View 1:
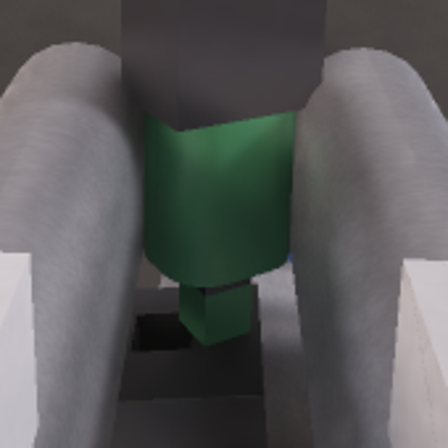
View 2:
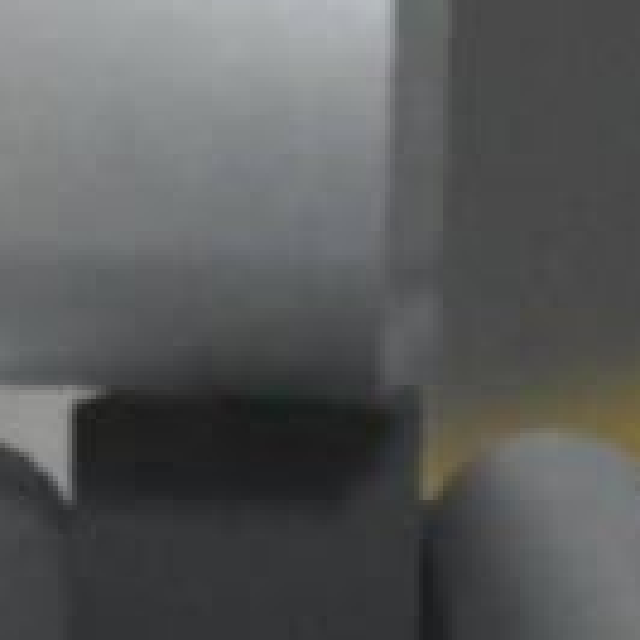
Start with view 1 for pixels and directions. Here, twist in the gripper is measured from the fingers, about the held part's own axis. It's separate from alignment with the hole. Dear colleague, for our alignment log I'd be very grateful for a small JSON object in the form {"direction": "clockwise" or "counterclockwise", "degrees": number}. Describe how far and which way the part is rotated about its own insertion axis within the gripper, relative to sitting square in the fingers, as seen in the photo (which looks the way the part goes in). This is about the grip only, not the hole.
{"direction": "counterclockwise", "degrees": 31}
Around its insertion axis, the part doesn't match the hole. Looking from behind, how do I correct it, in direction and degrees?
Clockwise by 31°
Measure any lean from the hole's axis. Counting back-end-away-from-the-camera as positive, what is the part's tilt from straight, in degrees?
4 degrees
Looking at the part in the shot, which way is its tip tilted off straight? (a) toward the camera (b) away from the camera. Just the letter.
a
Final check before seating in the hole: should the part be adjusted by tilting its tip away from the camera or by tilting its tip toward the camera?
It should be adjusted by tilting its tip 4° away from the camera.
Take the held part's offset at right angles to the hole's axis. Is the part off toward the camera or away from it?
toward
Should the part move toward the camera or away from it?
away
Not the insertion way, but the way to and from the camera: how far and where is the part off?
0.7 mm too close to the camera
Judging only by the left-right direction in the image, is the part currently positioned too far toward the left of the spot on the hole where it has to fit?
No
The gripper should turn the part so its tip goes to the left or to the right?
So the tip goes to the right.
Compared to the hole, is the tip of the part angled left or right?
Left.
